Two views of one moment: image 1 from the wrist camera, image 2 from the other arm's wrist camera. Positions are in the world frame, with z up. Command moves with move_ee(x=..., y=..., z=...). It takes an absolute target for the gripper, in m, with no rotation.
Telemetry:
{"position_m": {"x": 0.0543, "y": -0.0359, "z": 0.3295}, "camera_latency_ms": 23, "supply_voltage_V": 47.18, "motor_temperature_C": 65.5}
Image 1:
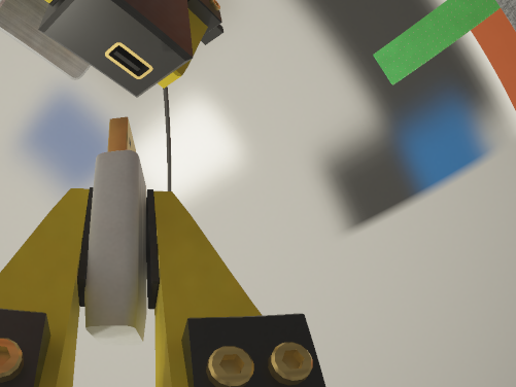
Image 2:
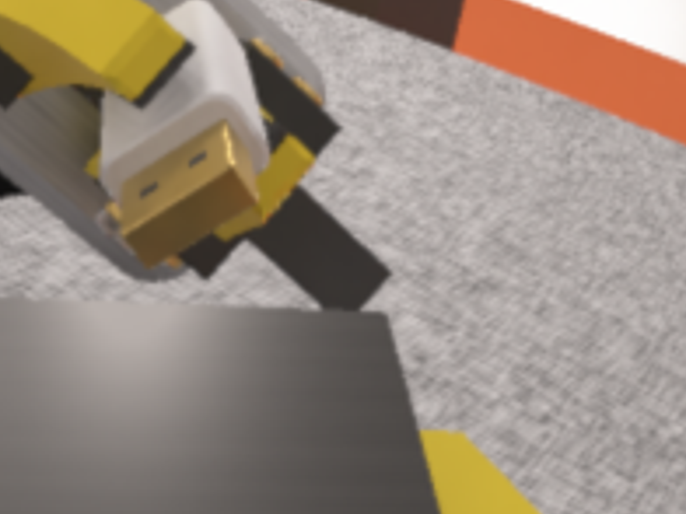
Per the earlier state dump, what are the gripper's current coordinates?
{"x": 0.0543, "y": -0.0359, "z": 0.3295}
